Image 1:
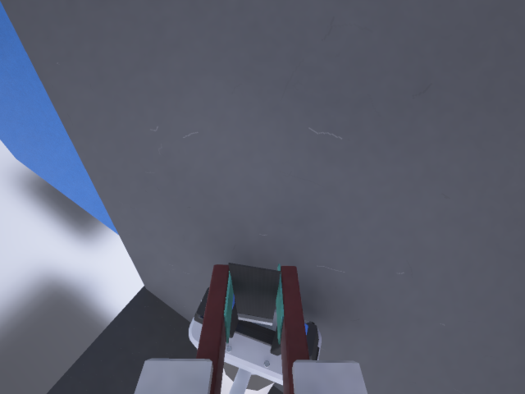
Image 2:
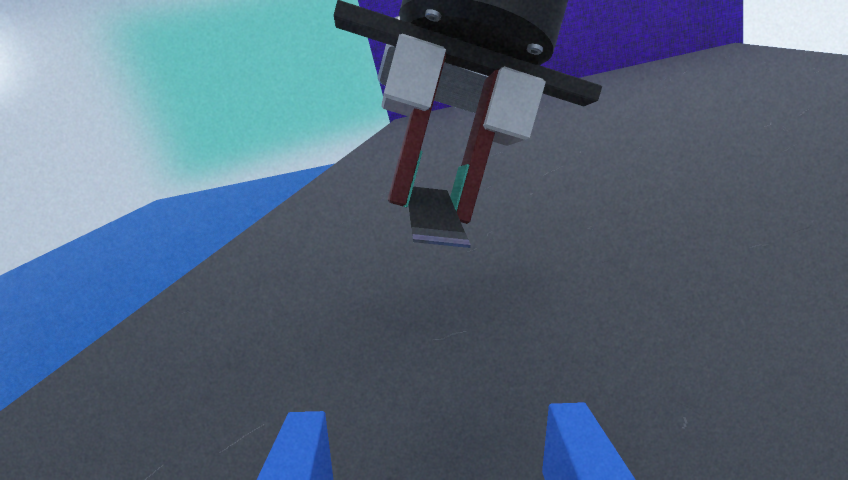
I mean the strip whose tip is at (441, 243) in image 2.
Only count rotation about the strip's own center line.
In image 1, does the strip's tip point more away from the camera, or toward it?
away
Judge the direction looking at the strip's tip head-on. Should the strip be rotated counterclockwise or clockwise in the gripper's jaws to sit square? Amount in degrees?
clockwise, 9°
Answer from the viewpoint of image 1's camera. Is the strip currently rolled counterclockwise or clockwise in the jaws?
clockwise
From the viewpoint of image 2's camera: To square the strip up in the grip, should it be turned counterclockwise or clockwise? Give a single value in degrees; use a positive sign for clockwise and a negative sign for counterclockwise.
9
